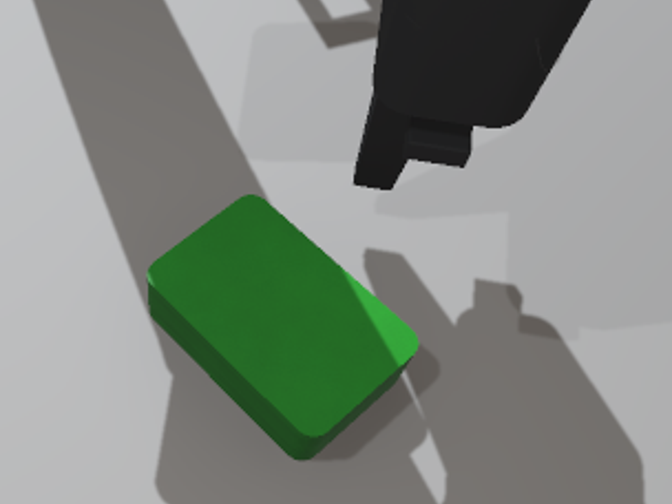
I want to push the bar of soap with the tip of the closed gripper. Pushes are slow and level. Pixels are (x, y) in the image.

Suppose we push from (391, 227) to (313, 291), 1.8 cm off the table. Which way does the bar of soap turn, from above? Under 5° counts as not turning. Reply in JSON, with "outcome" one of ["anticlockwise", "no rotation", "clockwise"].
{"outcome": "no rotation"}
